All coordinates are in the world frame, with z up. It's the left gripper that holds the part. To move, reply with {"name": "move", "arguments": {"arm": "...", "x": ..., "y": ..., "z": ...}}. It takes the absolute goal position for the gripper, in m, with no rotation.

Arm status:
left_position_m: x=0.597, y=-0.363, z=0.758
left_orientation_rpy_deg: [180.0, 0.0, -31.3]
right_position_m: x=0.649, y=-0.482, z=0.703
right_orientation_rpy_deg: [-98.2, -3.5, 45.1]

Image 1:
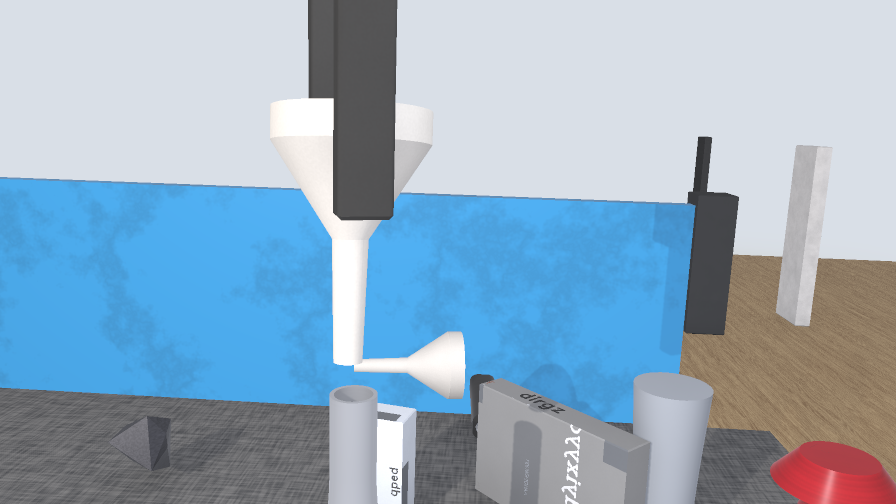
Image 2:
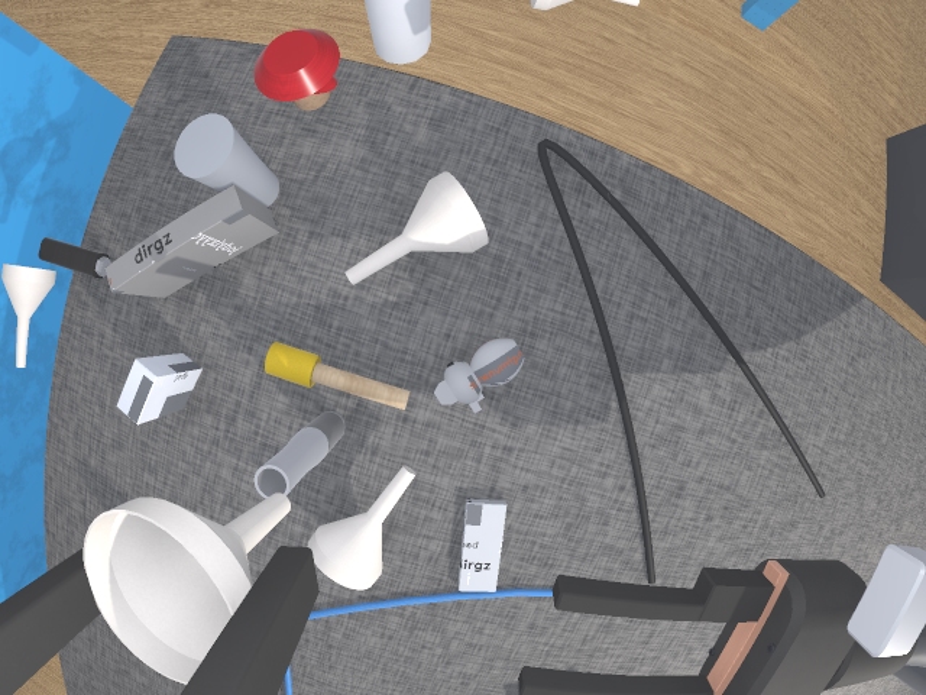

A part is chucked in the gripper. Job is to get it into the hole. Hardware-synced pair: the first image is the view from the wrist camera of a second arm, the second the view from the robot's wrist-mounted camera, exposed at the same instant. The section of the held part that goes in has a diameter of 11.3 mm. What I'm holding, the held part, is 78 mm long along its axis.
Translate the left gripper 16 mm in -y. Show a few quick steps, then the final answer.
Now at x=0.597, y=-0.363, z=0.758
Move by x=0.000, y=-0.016, z=0.000
x: 0.597 + 0.000 = 0.597
y: -0.363 - 0.016 = -0.379
z: 0.758 + 0.000 = 0.758
So: {"name": "move", "arguments": {"arm": "left", "x": 0.597, "y": -0.379, "z": 0.758}}

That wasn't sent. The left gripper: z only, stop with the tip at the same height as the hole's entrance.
{"name": "move", "arguments": {"arm": "left", "x": 0.597, "y": -0.363, "z": 0.744}}
